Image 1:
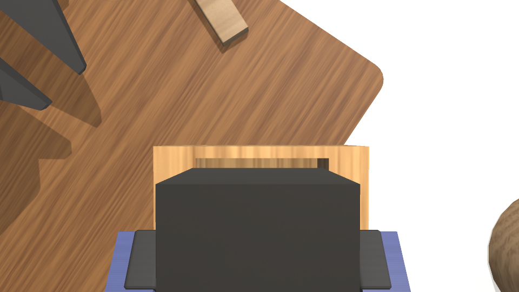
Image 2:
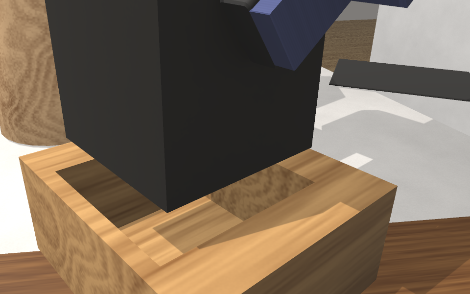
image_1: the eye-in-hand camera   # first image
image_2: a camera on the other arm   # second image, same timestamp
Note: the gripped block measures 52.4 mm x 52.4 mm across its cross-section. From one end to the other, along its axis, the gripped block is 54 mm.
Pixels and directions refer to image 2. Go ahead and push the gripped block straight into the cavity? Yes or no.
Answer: Yes. It's lined up and straight, so guide it straight in.
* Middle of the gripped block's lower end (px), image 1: (257,232)
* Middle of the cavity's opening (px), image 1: (262,224)
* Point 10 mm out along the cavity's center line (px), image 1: (262,230)
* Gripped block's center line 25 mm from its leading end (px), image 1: (257,251)
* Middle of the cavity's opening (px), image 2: (184,176)
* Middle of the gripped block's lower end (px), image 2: (188,142)
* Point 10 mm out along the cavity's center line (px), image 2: (183,148)
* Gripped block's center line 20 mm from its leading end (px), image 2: (187,78)
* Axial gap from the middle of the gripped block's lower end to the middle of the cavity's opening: 12.6 mm
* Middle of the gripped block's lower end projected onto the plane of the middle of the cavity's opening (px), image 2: (189,179)
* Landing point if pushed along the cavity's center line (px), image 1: (257,225)
